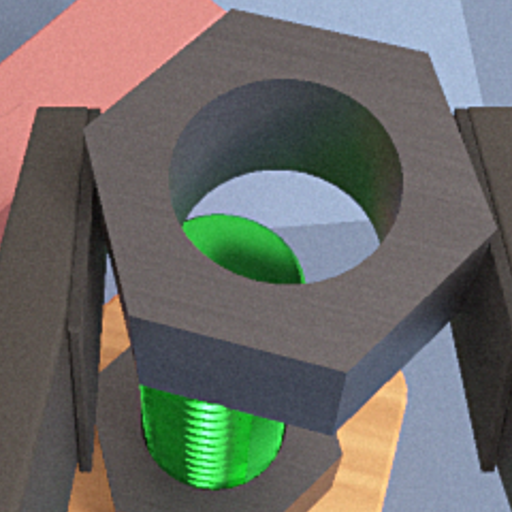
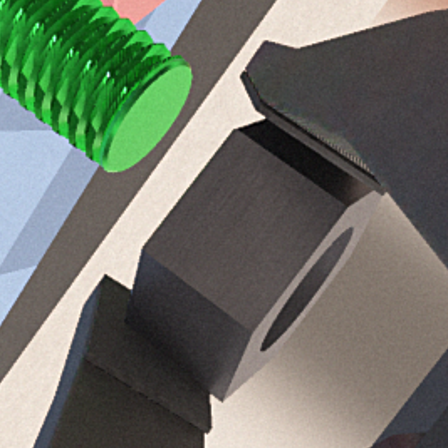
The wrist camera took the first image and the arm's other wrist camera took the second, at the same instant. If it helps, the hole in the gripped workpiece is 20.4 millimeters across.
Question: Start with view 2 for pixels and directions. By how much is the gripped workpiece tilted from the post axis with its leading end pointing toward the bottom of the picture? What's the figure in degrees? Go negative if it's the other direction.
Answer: +1

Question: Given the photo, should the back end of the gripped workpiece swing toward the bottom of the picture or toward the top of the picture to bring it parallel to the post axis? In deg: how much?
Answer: 1 degree down

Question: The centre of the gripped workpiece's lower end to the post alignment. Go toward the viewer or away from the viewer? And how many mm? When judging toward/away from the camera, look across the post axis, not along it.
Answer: 3 mm away

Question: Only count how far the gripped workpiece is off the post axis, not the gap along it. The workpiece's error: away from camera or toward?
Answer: Toward the camera.
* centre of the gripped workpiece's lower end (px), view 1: (278, 261)
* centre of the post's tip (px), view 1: (219, 289)
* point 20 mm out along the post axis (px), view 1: (223, 204)
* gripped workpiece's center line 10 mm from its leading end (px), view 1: (282, 214)
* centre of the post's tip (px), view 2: (150, 119)
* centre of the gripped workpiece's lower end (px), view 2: (205, 215)
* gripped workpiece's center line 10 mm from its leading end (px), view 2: (264, 258)
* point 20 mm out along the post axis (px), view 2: (261, 202)
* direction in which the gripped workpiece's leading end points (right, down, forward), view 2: [-0.78, -0.58, 0.25]
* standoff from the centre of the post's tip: 16 mm
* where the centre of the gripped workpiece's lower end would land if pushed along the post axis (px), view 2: (119, 149)
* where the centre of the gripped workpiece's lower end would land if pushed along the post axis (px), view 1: (269, 322)
